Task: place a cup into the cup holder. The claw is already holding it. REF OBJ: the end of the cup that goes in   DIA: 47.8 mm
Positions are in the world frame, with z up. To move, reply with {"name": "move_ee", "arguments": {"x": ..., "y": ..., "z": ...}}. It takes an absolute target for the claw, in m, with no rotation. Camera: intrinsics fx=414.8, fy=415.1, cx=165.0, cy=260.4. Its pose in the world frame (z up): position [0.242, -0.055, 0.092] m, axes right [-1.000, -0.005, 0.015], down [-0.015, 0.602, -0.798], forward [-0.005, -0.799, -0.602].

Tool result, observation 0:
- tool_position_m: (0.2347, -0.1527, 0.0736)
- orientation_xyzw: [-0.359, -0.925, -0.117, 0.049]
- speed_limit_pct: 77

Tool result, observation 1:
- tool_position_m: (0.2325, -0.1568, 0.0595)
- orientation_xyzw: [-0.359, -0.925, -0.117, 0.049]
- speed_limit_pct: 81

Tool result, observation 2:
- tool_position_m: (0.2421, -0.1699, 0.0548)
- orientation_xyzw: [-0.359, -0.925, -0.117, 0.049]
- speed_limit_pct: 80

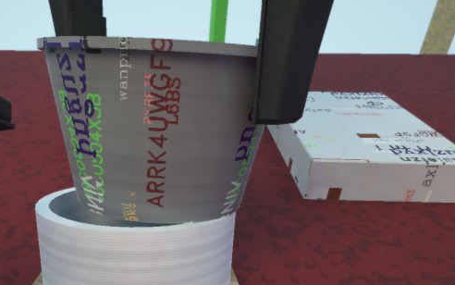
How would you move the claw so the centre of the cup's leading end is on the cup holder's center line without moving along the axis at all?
{"name": "move_ee", "arguments": {"x": 0.2486, "y": -0.1692, "z": 0.0550}}

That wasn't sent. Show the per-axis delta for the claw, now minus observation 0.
(0.0074, -0.0172, -0.0188)
